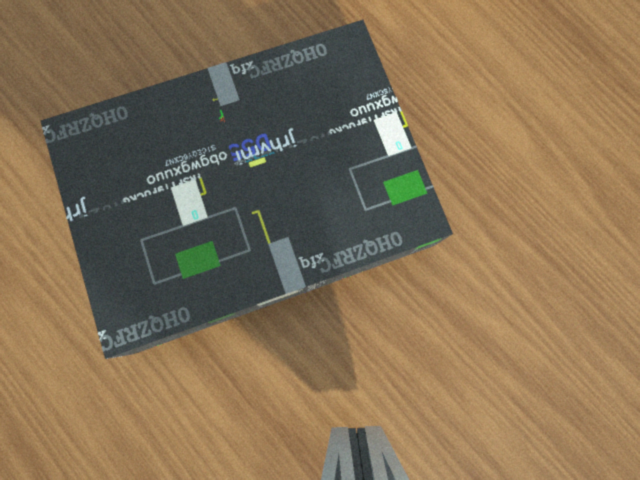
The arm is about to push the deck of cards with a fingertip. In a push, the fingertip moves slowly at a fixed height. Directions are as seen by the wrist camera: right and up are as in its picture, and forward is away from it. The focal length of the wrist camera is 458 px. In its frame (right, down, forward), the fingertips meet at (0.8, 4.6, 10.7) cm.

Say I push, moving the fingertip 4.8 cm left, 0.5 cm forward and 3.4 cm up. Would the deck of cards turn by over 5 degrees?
Yes

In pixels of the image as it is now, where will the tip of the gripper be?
(156, 290)

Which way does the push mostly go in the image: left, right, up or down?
left

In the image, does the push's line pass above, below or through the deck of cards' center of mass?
Below it
